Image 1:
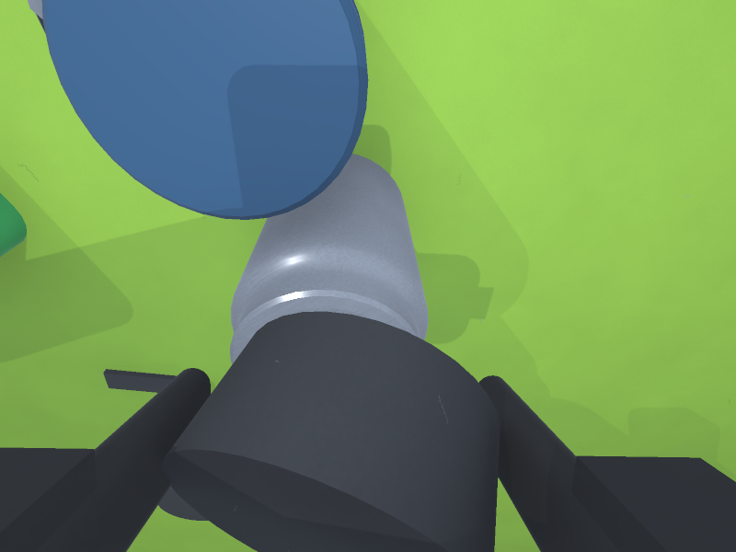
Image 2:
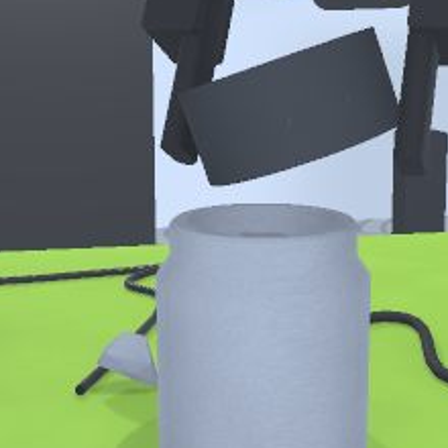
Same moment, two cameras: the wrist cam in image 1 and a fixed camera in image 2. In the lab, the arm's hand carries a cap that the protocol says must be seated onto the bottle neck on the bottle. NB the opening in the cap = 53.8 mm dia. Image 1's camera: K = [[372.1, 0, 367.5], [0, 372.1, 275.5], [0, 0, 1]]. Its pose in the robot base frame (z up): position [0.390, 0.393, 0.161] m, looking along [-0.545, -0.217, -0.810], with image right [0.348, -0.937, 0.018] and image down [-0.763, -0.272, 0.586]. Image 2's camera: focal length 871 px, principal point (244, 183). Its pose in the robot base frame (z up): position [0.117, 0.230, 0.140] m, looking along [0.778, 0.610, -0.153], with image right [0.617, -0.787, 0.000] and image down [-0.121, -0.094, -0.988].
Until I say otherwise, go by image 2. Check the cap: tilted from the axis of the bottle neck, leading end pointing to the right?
yes

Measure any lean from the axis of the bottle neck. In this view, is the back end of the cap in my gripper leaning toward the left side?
Yes

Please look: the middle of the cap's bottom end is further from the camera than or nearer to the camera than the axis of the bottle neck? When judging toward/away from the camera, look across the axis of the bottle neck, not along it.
further

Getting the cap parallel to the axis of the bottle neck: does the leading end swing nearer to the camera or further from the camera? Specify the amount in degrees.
further, 1.3 degrees

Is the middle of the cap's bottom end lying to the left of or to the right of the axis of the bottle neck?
right
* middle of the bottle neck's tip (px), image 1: (327, 367)
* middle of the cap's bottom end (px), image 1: (363, 405)
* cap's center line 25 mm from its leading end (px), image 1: (318, 529)
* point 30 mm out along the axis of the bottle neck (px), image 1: (317, 478)
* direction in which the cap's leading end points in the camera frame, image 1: [0.30, -0.61, 0.73]
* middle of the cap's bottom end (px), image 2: (305, 152)
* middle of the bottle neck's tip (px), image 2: (263, 218)
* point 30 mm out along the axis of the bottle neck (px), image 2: (263, 112)
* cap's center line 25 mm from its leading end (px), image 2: (277, 68)
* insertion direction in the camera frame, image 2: [0.00, 0.99, 0.15]
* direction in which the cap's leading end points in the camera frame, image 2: [0.33, 0.94, 0.11]
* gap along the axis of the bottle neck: 18 mm
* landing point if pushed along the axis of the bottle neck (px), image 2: (305, 215)
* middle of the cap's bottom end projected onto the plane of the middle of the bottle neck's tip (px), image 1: (363, 345)

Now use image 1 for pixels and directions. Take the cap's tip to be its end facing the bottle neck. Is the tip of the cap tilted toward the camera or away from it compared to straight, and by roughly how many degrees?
Toward the camera, 5.1°

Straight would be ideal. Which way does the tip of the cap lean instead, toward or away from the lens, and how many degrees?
Toward the lens, 5.1°
